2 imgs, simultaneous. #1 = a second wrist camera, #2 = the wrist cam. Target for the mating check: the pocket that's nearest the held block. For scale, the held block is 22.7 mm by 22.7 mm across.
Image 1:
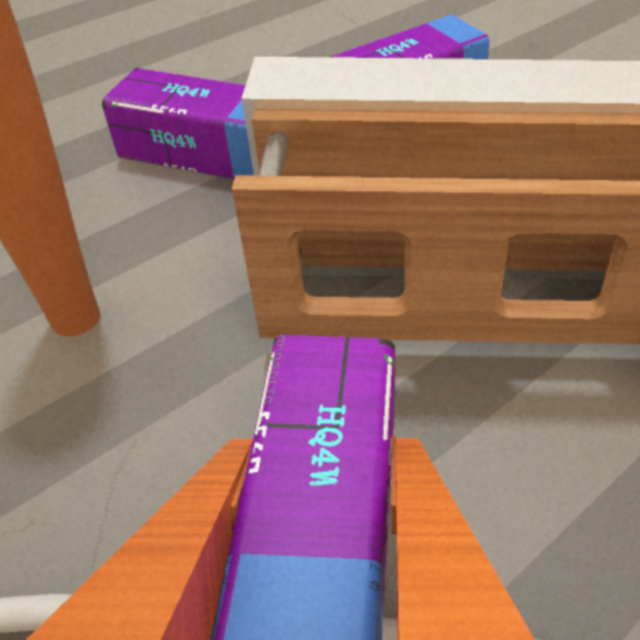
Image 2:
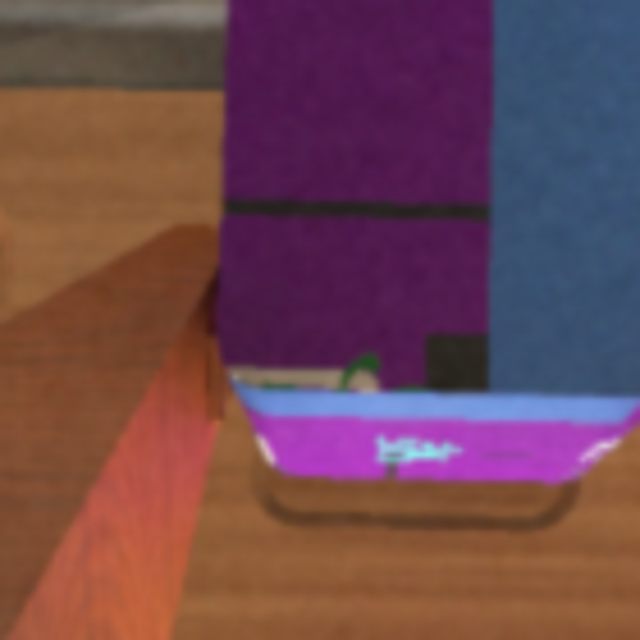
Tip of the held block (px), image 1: [336, 375]
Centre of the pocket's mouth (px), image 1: [351, 275]
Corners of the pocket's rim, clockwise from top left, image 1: [293, 234], [405, 236], [404, 312], [302, 310]
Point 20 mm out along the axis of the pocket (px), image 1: [345, 344]
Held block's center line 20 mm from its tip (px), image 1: [325, 465]
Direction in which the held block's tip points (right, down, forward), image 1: [0.04, -0.68, 0.73]
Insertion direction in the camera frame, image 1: [0.02, -0.69, 0.72]
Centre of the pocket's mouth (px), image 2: [417, 364]
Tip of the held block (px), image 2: [431, 314]
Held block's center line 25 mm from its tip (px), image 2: [442, 255]
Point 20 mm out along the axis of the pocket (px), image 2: [416, 329]
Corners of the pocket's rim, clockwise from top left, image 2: [273, 215], [567, 221], [563, 515], [265, 509]
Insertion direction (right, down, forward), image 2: [0.01, 0.11, 0.99]
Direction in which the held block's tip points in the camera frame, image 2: [-0.02, 0.10, 0.99]
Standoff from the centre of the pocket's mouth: 27.7 mm
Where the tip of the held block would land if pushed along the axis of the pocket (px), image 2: [431, 365]
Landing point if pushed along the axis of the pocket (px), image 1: [346, 275]

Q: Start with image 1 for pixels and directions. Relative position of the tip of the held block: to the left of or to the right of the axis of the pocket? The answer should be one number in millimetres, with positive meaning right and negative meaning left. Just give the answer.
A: -1.1

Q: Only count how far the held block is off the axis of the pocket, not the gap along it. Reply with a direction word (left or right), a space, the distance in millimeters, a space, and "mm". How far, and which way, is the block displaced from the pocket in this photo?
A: left 1.1 mm

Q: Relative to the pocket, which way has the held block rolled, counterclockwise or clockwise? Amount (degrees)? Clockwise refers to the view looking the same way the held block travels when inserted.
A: 0°

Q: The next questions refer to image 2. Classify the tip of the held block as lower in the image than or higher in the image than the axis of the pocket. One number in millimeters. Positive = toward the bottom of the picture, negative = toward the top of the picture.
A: 0.0
